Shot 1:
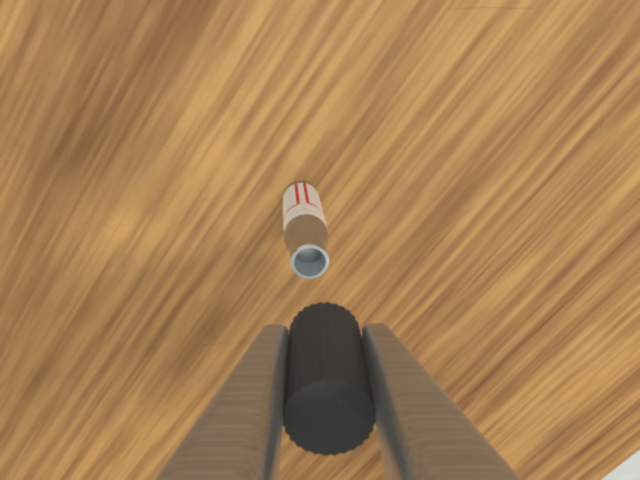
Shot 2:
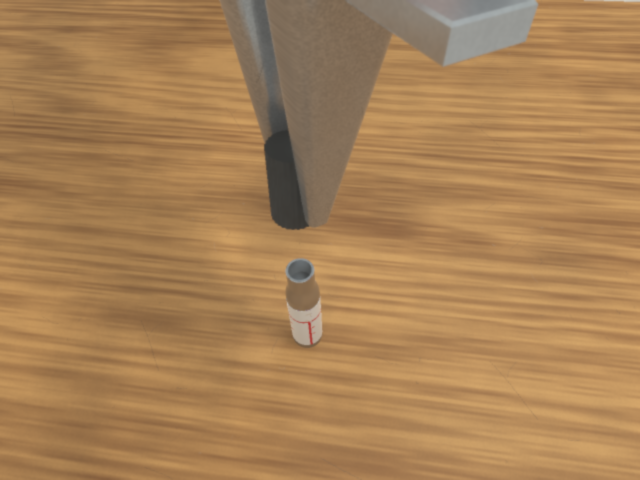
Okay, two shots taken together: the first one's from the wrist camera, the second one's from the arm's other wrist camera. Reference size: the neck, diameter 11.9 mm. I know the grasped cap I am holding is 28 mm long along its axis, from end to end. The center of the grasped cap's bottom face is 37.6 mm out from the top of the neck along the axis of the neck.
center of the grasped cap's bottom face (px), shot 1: [324, 333]
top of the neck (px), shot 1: [310, 262]
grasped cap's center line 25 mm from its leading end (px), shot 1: [328, 406]
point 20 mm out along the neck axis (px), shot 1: [314, 296]
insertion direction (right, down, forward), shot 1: [-0.07, -0.41, 0.91]
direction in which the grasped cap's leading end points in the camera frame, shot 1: [0.00, -0.34, 0.94]
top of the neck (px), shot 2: [299, 269]
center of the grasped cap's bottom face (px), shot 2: [295, 212]
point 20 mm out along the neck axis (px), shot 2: [296, 241]
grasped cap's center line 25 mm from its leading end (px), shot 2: [292, 154]
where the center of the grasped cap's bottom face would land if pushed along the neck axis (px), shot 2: [301, 271]
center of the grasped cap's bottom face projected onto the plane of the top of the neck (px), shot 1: [313, 261]
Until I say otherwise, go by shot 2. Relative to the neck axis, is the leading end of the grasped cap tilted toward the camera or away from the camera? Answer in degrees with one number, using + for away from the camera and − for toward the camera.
-5
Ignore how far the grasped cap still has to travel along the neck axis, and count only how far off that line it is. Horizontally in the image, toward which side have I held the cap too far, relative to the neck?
The right.
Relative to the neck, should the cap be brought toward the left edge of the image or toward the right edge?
It should be brought toward the left edge.
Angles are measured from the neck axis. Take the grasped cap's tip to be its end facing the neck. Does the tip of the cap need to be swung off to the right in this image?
Yes.
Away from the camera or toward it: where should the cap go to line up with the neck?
Away from it
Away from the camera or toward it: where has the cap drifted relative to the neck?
Toward it
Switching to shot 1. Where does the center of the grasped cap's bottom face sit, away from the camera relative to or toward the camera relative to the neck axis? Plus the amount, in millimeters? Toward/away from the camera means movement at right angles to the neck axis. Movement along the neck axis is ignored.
toward, 0.3 mm
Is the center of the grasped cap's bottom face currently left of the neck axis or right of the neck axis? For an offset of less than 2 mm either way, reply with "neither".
neither
